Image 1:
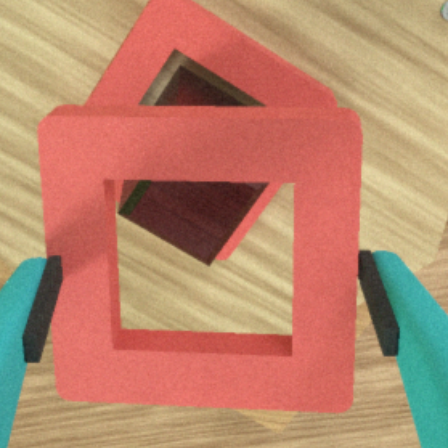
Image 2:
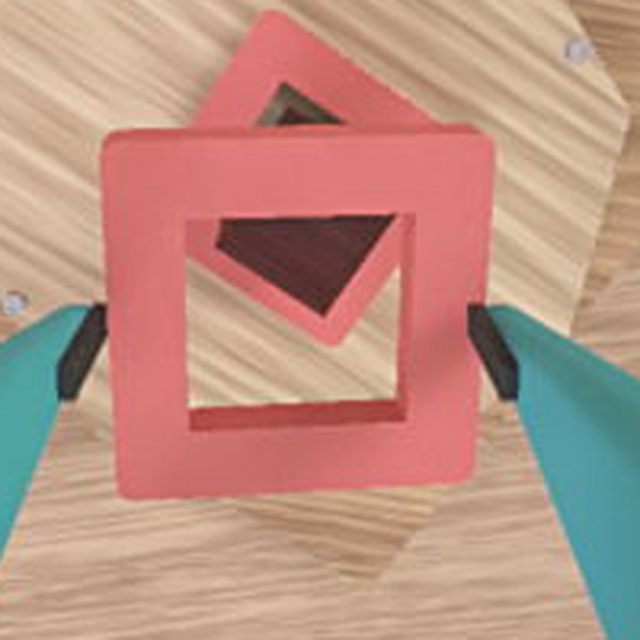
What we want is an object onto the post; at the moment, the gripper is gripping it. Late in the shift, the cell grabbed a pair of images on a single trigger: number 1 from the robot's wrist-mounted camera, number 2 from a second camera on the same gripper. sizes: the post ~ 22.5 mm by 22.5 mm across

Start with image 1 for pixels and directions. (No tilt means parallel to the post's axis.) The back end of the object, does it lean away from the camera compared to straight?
No
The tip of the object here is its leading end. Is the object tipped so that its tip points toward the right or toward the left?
Its tip points toward the right.
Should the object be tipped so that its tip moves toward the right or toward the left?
Its tip should move toward the left.
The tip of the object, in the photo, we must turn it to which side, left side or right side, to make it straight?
left
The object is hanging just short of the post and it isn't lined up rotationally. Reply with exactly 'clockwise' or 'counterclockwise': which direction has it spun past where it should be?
counterclockwise
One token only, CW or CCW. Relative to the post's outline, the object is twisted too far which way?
CCW
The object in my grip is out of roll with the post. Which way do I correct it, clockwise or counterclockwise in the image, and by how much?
Clockwise, by 34°.
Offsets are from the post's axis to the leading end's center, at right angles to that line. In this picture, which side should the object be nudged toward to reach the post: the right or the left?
It should be nudged toward the left.
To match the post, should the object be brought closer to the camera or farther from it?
Farther
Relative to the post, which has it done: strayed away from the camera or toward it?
toward
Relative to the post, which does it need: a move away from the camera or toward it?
away
